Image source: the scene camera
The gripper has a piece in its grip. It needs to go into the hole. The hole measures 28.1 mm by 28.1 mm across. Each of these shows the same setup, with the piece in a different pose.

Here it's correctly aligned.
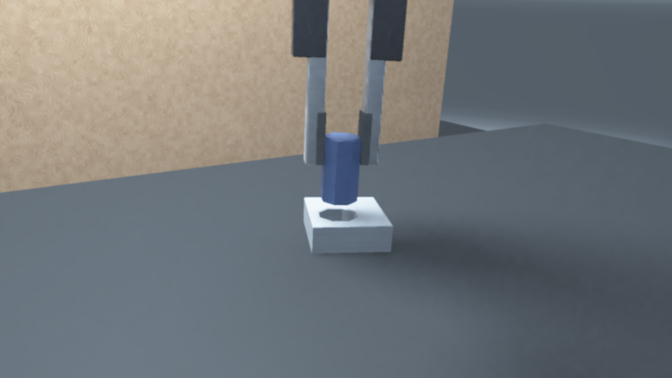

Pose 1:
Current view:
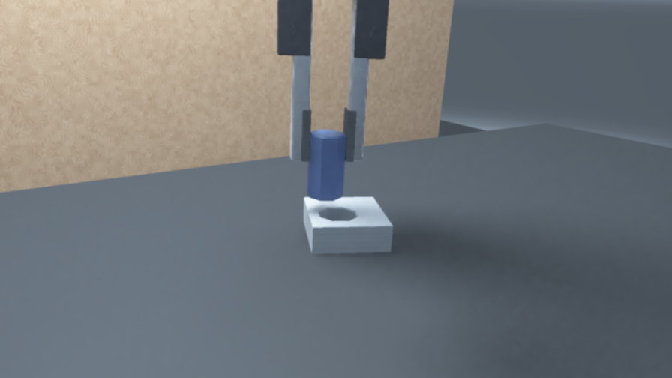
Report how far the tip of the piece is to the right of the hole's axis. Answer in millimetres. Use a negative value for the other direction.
-11
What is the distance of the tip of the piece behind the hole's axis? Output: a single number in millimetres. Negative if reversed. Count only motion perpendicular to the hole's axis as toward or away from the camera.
8

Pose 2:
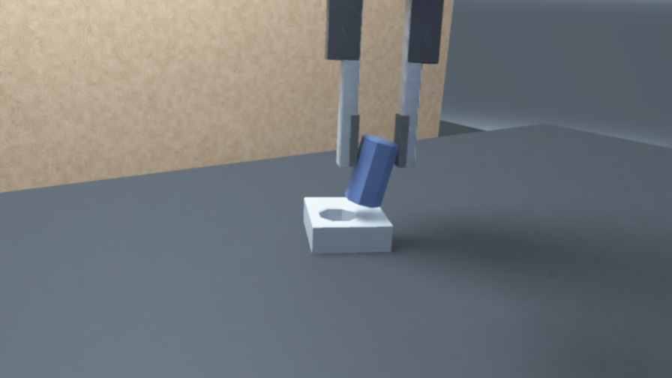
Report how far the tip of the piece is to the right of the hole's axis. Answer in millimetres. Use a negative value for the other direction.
18

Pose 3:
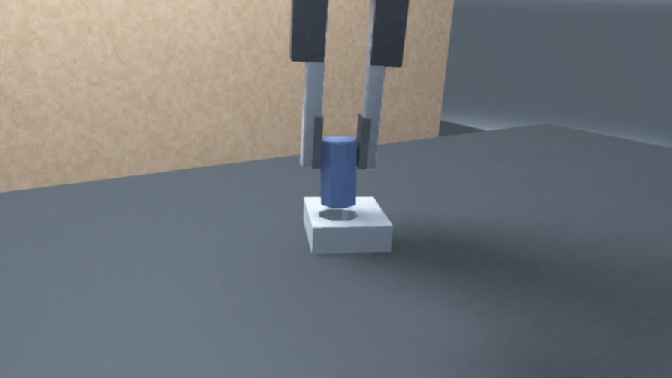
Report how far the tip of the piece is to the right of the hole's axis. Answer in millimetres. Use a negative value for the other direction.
0
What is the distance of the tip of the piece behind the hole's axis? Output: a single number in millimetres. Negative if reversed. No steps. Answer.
0

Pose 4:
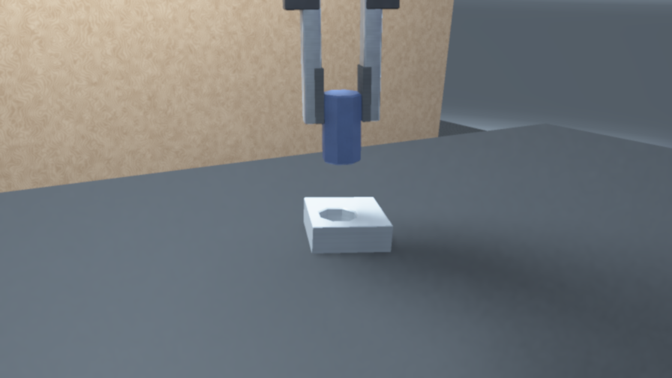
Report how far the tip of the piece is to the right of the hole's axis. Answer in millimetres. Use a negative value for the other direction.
0
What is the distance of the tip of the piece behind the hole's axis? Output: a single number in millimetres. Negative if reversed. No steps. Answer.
-2
